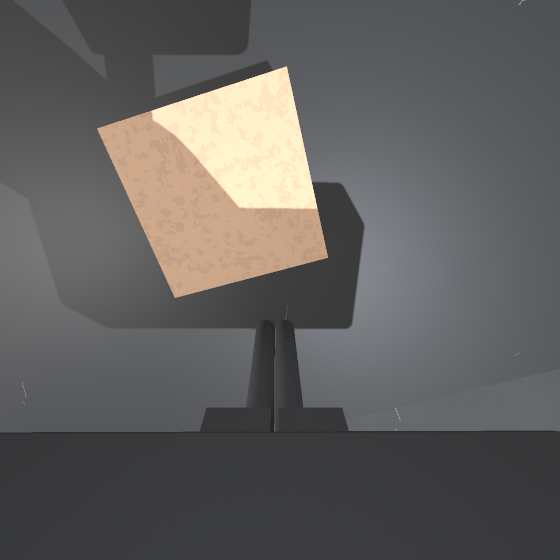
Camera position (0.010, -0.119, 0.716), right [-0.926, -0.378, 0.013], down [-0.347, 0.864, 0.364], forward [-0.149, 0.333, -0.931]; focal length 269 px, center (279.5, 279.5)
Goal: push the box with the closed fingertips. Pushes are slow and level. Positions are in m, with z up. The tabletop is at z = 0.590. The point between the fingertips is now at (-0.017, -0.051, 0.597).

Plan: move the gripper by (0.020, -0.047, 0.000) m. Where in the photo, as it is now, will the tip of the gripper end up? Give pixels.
(271, 227)

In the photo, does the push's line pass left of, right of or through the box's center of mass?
Right of it

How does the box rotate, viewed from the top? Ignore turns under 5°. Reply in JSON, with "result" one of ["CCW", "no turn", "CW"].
{"result": "CCW"}
